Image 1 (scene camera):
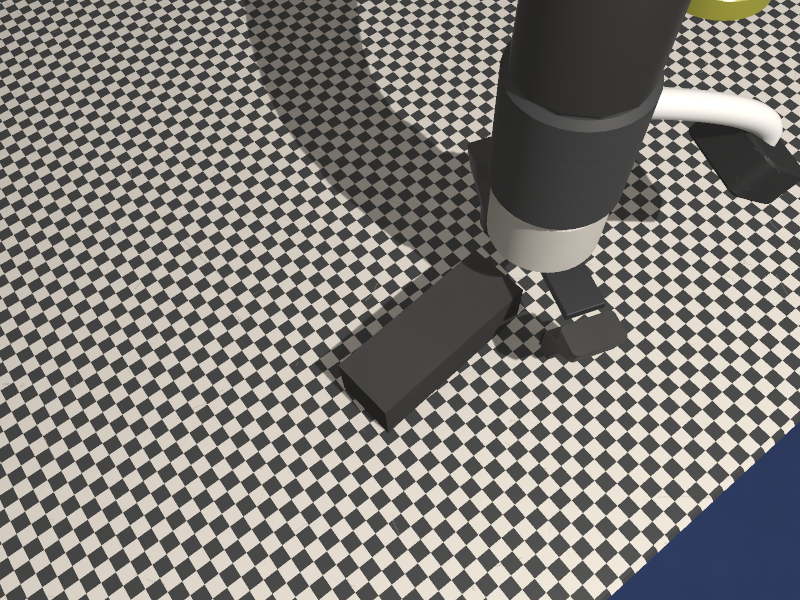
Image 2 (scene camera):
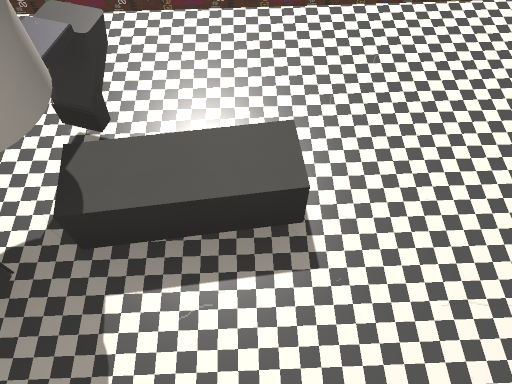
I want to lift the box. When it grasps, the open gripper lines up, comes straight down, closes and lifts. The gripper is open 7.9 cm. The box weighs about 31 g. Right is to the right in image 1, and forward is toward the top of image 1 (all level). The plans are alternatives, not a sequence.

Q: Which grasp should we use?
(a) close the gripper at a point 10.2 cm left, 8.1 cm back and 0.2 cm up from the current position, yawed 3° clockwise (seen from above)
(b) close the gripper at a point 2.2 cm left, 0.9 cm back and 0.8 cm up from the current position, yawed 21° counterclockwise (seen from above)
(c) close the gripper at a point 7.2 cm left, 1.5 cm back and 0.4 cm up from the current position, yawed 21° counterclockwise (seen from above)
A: (b)
